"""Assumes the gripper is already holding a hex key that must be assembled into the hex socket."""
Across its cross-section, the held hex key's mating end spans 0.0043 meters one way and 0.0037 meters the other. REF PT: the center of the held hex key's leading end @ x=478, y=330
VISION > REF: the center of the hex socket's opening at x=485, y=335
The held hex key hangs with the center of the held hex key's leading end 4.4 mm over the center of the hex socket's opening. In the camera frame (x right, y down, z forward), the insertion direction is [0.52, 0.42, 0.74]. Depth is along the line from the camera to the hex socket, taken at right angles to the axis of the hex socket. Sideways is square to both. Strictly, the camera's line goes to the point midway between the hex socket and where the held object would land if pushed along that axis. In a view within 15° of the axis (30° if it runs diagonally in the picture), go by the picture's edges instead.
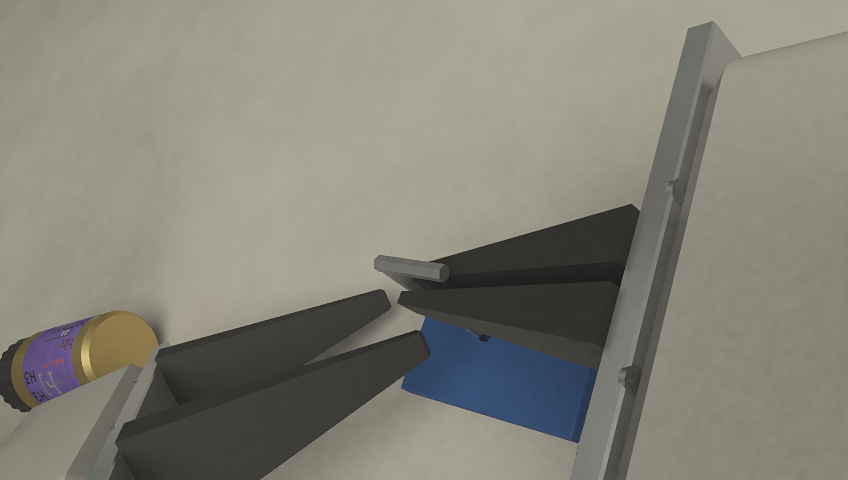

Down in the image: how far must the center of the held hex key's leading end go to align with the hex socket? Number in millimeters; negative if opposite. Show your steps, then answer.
Leading end at x=478, y=330, hex socket at x=485, y=335
Gap along the axis ≈ 4.4 mm
Pushed straight in, it lands at x=485, y=335
Its miss has a component of 0.2 px down in the image
Scale that way ≈ 3.27 px/mm
Offset = 0.2 / 3.27 = 0.1 mm
So: -0.1

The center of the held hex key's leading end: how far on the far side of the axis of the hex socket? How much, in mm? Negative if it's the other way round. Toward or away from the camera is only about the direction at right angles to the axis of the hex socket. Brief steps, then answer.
Leading end at x=478, y=330, hex socket at x=485, y=335
Gap along the axis ≈ 4.4 mm
Pushed straight in, it lands at x=485, y=335
Its miss has a component of 0.6 px toward the camera
Scale that way ≈ 2.78 px/mm
Offset = 0.6 / 2.78 = 0.2 mm
So: -0.2

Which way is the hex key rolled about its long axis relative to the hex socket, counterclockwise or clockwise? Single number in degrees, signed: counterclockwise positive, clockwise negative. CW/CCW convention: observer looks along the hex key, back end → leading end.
0
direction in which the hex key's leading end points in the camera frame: [0.51, 0.43, 0.75]
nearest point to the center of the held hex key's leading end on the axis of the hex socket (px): x=478, y=330
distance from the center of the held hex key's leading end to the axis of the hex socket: 0.2 mm
